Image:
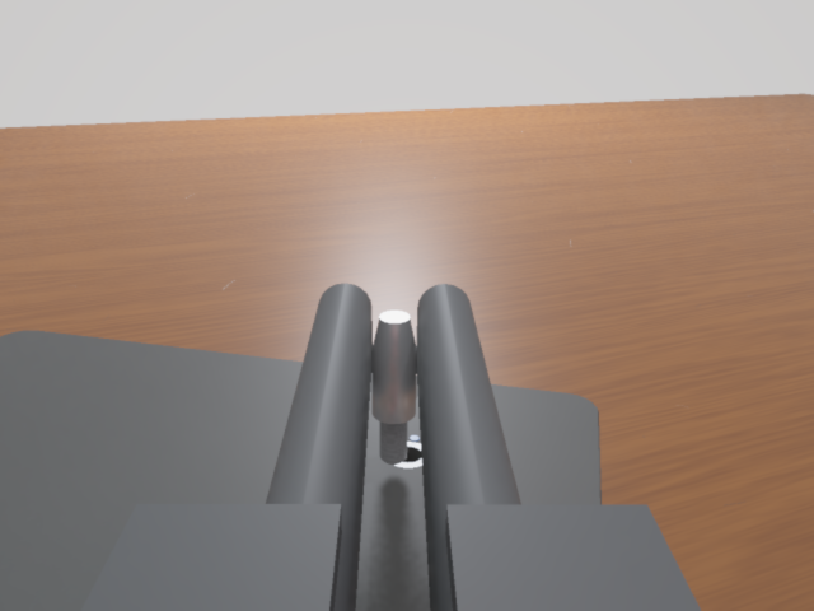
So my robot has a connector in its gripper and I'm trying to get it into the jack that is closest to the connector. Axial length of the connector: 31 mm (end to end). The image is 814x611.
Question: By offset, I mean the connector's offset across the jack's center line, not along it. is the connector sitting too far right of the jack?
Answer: no
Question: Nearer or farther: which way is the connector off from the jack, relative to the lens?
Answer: Nearer
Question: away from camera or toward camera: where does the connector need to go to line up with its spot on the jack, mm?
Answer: away from camera, 4.9 mm
